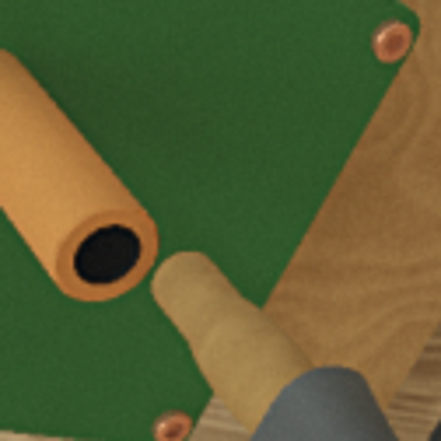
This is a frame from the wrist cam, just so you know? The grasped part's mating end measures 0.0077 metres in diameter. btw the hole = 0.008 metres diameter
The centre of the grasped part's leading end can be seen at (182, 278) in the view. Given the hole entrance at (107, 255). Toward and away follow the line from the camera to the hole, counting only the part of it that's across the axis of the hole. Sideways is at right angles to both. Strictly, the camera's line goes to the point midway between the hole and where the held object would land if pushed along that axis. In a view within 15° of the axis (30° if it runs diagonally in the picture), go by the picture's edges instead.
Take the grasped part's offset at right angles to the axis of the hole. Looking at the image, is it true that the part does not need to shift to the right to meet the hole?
Yes
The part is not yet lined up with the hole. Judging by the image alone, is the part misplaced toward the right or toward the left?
Toward the right
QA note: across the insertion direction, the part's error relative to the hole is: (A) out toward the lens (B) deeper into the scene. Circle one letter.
B
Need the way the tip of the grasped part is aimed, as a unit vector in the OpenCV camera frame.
[-0.57, -0.56, 0.61]
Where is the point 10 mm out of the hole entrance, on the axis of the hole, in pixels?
(145, 304)
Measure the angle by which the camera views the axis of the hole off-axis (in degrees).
40 degrees
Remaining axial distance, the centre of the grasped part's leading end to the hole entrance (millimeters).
2.8 mm
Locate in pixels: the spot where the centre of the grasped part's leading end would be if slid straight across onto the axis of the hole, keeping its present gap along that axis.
(118, 268)
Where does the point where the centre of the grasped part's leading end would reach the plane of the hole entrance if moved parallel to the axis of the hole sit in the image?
(171, 265)
